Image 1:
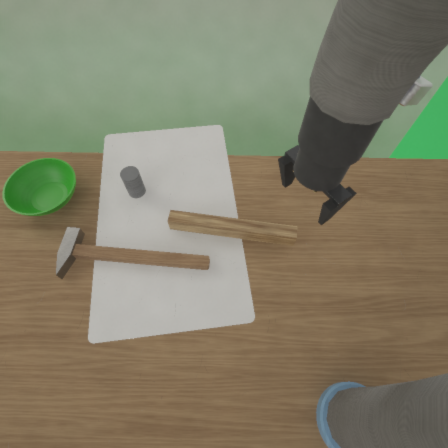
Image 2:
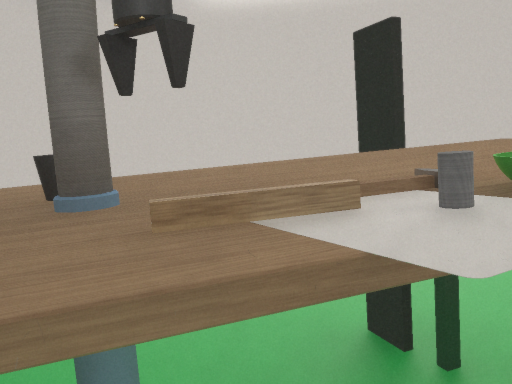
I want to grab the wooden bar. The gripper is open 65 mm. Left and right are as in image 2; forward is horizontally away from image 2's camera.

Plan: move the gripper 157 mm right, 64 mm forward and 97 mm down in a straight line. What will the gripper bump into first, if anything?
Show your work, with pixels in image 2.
Path of the gripper's tip: (151, 92) to (310, 173)
Height above the table: 135 mm to 38 mm
Nothing is in the way.
Answer: Nothing
